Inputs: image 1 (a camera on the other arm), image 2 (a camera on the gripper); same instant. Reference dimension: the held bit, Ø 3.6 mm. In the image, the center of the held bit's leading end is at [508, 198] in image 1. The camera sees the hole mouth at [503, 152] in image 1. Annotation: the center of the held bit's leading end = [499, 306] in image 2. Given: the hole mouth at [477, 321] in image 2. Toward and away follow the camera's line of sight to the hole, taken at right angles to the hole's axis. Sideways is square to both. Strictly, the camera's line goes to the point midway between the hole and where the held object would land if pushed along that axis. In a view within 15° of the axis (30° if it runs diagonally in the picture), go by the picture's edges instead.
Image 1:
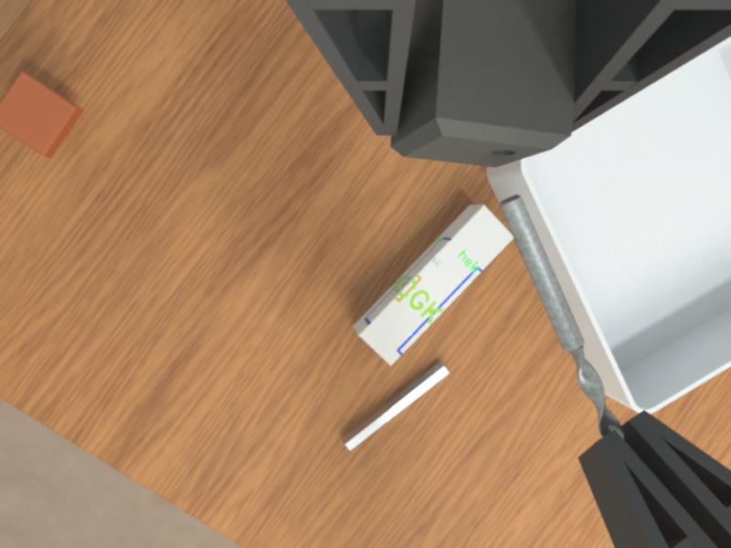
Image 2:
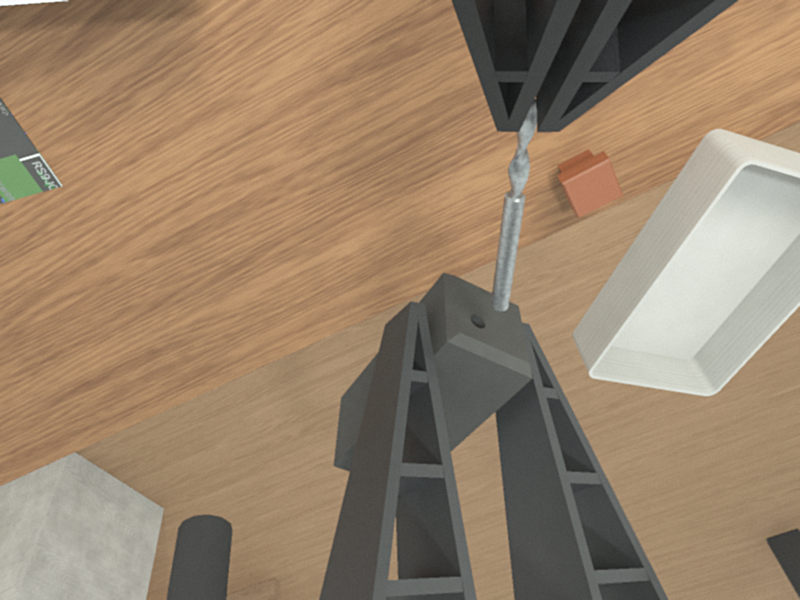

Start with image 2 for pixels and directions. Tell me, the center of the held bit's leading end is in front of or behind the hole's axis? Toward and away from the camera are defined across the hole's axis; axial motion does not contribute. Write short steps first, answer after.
Image 2: leading end at [499, 306], hole at [477, 321]
Image 1: leading end at [508, 198], hole at [503, 152]
Let g be the gap along the axis, d the offset away from image 2's camera, and s the offset to the right in image 2
s ≈ 1.1 mm
In image 2 it looks 5.2 mm out along the axis: 0.84 g + 0.54 d = 5.2
In image 1 it looks 1.3 mm across the axis (right is positive): -0.86 d - 0.51 s = 1.3
Solving: g = 7.6 mm, d = -2.2 mm
Answer: in front
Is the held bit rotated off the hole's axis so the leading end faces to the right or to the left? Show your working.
Leading end at [499, 306]
30 mm back along its center line: [517, 177]
If it were straight, that would be at [601, 197]
The difference has a component of 74.3 px to the left
At about 5.8 px/mm, that's 74.3 / 5.8 = 12.8 mm
Its rear end leans asin(12.8 / 30) = 25° that way, so its leading end points to the right
Answer: right
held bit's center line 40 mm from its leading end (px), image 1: [605, 418]
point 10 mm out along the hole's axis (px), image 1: [499, 215]
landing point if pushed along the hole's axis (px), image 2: [477, 329]
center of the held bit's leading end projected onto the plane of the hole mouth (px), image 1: [512, 150]
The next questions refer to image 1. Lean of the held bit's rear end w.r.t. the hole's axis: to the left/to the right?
right
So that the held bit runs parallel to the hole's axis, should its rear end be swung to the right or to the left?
left
